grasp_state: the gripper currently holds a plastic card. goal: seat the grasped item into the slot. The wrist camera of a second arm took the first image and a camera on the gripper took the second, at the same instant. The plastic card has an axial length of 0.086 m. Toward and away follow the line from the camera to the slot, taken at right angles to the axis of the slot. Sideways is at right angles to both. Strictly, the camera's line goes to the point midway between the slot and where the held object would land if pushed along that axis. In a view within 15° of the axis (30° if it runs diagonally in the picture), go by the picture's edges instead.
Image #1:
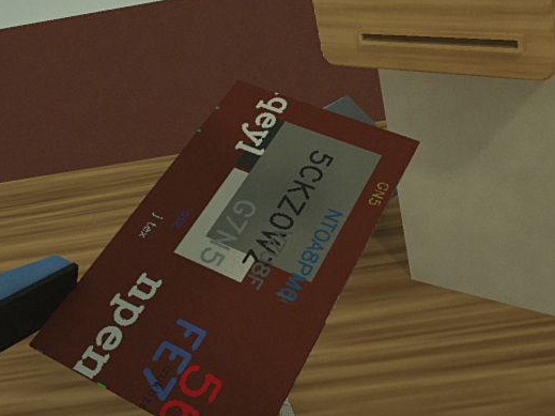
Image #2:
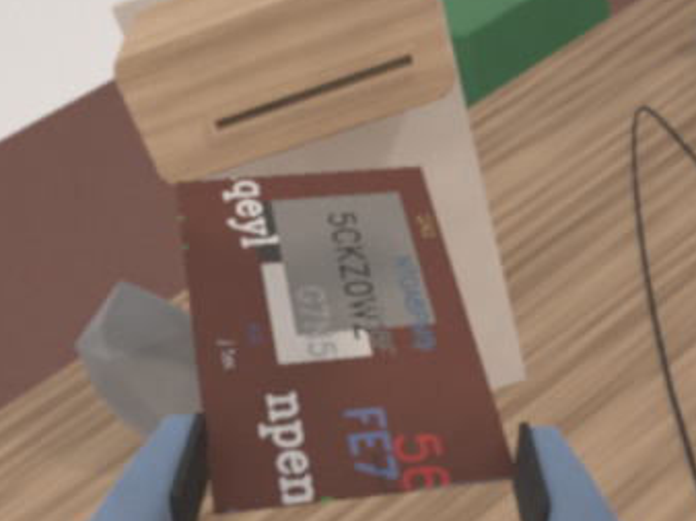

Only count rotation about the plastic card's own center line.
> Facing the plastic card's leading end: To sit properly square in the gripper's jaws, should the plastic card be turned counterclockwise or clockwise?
clockwise

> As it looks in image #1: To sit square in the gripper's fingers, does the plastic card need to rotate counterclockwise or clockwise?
counterclockwise

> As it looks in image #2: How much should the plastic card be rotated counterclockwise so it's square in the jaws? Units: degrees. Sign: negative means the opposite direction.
2

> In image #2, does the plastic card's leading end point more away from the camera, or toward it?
away

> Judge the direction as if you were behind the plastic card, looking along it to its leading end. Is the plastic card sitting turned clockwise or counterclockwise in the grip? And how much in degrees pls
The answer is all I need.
2° clockwise
